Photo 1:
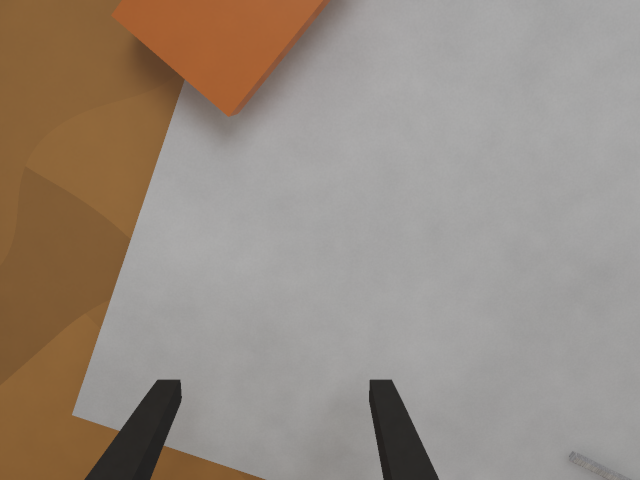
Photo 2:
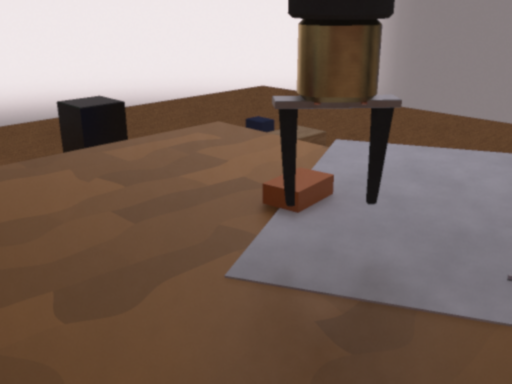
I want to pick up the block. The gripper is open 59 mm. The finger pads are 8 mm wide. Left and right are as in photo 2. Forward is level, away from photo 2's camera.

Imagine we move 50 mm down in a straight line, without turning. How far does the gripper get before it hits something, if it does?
About 41 mm
